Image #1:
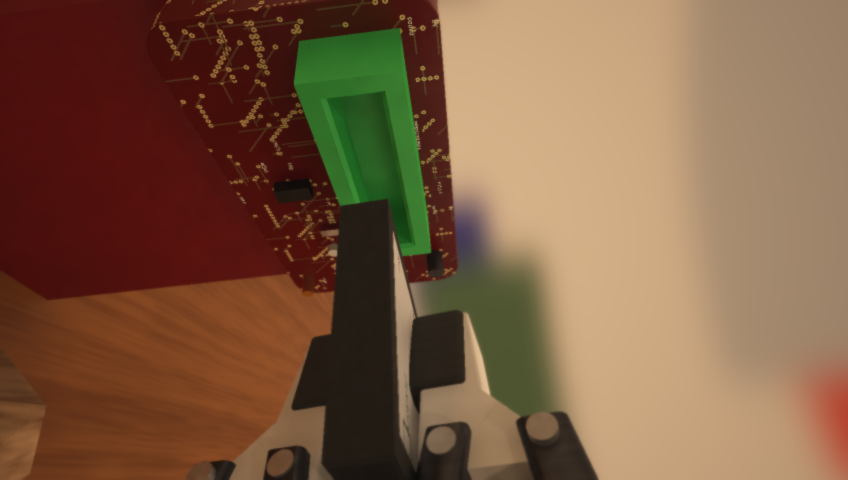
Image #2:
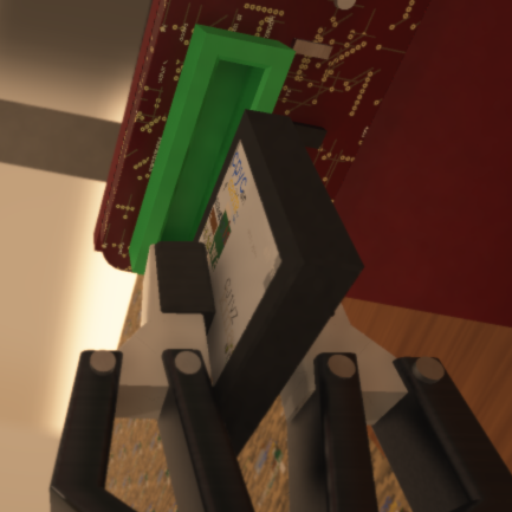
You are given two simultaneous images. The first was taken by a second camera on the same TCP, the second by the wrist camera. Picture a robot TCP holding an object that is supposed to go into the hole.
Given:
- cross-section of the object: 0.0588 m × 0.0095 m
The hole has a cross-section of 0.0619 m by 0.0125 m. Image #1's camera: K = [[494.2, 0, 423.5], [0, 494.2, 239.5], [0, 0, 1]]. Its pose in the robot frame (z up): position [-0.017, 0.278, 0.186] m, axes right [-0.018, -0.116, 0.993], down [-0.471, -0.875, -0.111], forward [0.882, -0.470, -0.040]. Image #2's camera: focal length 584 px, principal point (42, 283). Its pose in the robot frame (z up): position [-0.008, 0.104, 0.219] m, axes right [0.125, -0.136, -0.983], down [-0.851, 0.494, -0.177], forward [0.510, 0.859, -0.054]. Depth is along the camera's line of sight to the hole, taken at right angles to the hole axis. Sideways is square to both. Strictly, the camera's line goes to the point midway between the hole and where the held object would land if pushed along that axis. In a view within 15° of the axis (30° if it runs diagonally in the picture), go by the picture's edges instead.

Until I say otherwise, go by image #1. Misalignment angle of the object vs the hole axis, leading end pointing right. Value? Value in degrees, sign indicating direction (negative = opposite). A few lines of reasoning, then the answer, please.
Leading end at (391, 291)
30 mm back along its center line: (394, 411)
If it were straight, that would be at (396, 420)
The difference has a component of 1.4 px left
At about 4.99 px/mm, that's 1.4 / 4.99 = 0.3 mm
Its tail end leans asin(0.3 / 30) = 1° that way, so its leading end points right
=> 1

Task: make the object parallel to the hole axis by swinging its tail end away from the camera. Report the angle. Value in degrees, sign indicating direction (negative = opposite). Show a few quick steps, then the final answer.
If it were straight, the object would be seen about 61° from end-on
It's seen about 51° from end-on
Its tail end leans 61 - 51 = 10° toward the camera, so its leading end points away from the camera
=> 10

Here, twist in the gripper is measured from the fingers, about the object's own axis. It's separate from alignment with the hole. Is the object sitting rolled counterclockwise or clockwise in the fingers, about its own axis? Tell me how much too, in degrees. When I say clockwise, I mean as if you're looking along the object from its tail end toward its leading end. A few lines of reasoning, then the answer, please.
Across its leading end, its midline runs from (374, 293) to (408, 289)
Square in the fingers, that would run from (375, 295) to (407, 287)
So it's rolled about 9° clockwise
=> clockwise, 9°

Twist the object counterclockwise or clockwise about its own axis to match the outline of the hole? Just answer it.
clockwise

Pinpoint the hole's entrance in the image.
(377, 187)

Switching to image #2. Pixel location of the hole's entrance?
(205, 174)

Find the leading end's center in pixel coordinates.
(219, 224)

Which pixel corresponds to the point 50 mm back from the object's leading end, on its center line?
(256, 387)

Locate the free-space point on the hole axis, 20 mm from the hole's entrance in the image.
(219, 202)

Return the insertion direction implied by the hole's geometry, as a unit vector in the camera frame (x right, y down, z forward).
[0.05, -0.53, 0.85]

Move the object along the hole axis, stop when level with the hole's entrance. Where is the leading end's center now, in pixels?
(195, 173)

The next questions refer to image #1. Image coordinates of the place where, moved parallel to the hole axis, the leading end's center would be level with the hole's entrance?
(387, 184)
